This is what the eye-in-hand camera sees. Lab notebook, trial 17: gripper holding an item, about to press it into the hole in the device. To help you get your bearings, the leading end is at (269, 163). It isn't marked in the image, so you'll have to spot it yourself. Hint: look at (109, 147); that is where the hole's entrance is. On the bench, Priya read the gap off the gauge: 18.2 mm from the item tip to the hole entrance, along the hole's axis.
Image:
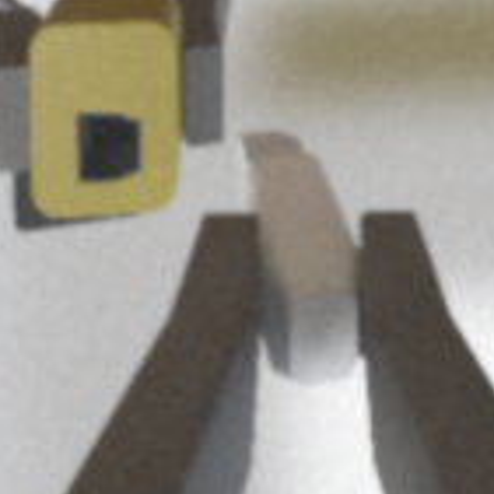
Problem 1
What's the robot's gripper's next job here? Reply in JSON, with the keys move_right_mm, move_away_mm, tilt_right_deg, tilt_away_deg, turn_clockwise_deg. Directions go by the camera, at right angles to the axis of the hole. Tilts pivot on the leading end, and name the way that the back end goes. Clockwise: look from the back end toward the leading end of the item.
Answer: {"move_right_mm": -30.4, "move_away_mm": 7.3, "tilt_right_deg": -6, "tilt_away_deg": 0, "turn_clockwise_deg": 0}
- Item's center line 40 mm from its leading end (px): (313, 303)
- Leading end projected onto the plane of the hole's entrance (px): (265, 117)
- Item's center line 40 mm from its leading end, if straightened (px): (281, 306)
